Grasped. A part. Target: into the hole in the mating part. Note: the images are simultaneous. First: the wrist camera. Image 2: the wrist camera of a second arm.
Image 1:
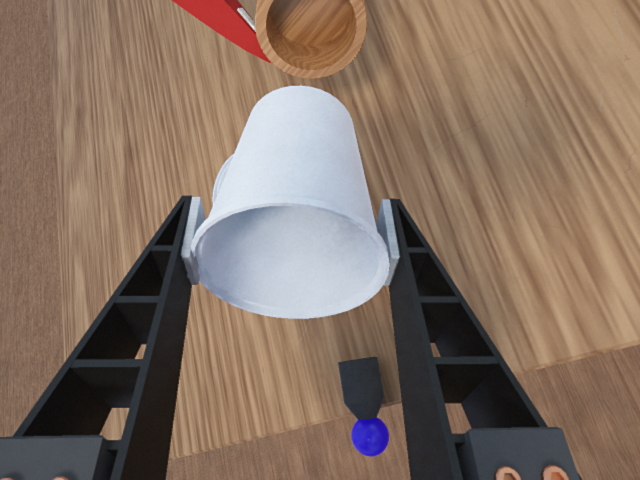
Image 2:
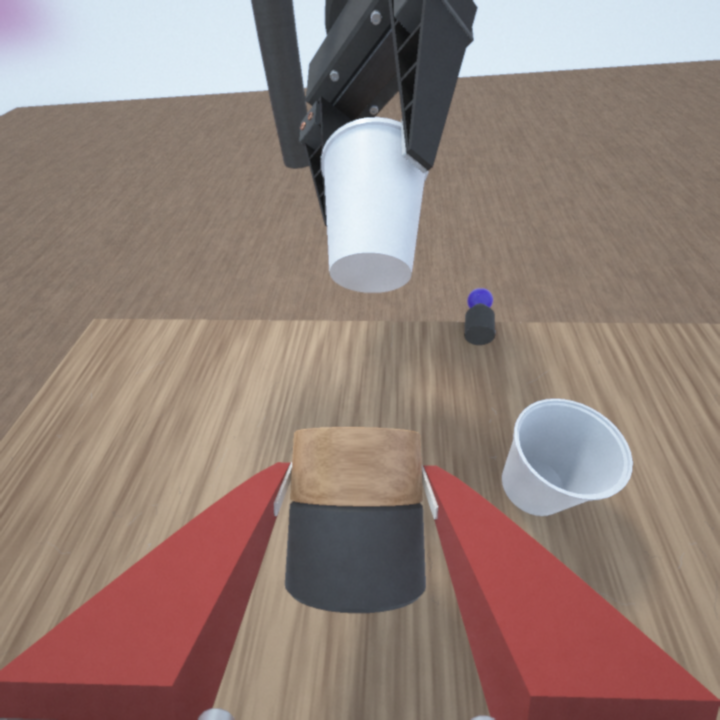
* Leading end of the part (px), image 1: [301, 132]
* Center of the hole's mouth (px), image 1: [311, 28]
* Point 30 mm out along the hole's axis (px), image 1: [312, 65]
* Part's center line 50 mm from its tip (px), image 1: [292, 247]
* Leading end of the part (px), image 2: [370, 274]
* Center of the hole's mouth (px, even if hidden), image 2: [357, 433]
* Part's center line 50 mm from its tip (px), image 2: [374, 180]
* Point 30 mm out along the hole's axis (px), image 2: [358, 361]
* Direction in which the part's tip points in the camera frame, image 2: [-0.05, 0.97, -0.24]
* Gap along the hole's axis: 69.5 mm
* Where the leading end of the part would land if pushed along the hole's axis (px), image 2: [369, 433]
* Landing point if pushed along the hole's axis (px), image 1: [300, 33]
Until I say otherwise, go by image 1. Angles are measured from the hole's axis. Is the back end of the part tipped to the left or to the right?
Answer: left
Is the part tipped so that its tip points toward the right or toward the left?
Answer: Its tip points toward the right.
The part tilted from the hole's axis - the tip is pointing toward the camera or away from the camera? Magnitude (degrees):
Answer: 0°
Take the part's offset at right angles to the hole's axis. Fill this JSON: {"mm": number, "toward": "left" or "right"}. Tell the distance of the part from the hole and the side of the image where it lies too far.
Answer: {"mm": 5.0, "toward": "left"}
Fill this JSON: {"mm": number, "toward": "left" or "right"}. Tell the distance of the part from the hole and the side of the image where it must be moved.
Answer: {"mm": 5.0, "toward": "right"}
